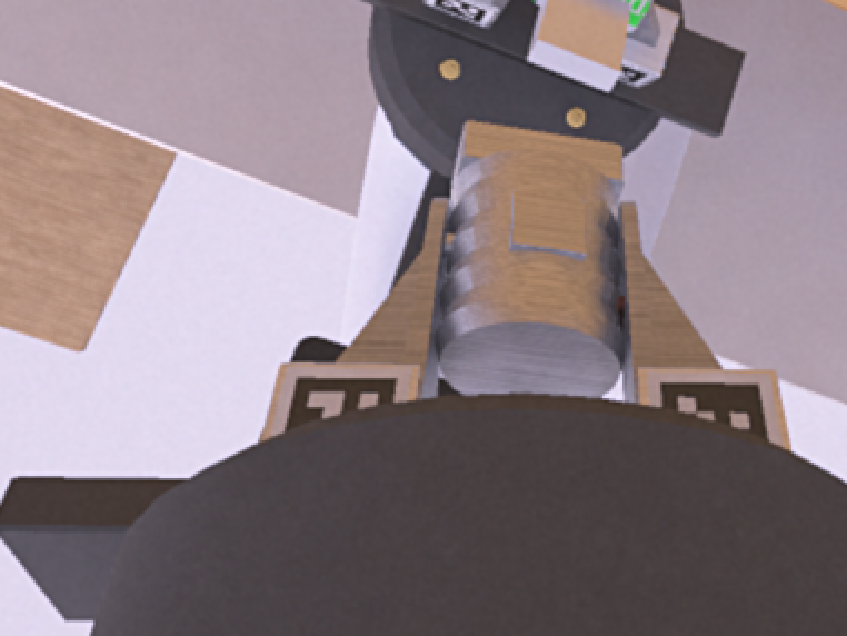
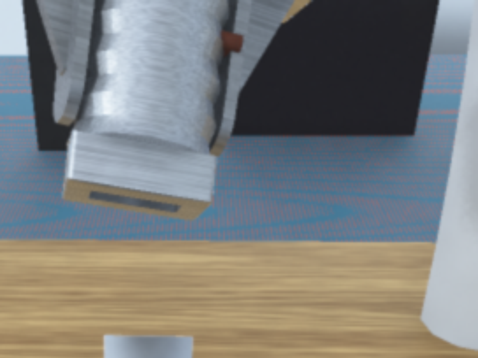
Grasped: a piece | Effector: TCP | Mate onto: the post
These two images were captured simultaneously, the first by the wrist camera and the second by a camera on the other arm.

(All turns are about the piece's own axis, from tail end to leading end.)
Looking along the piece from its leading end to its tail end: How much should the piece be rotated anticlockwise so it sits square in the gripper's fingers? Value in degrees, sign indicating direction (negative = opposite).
-10.9
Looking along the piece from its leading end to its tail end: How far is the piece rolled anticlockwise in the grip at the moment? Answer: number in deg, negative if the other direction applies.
10.9
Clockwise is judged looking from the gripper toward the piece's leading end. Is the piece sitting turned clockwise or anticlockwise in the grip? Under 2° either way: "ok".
Clockwise
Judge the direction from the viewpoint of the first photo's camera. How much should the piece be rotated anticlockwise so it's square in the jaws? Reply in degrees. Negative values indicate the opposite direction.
10.9
